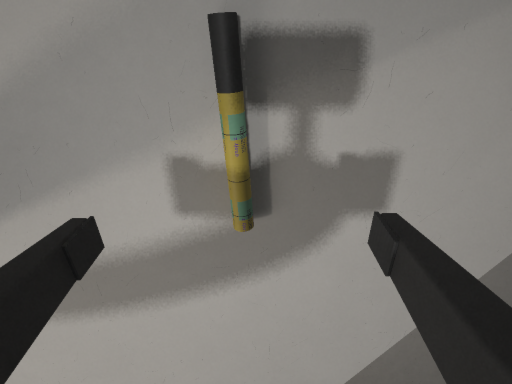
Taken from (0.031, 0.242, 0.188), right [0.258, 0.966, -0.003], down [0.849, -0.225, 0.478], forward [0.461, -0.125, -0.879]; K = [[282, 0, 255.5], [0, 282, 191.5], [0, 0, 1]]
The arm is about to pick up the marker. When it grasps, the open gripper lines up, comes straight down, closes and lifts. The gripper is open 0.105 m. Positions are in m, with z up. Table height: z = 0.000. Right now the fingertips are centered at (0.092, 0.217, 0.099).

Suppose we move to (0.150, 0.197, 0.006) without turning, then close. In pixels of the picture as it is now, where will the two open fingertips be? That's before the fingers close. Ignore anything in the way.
(173, 223) and (307, 221)

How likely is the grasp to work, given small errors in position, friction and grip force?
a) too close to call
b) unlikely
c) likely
c
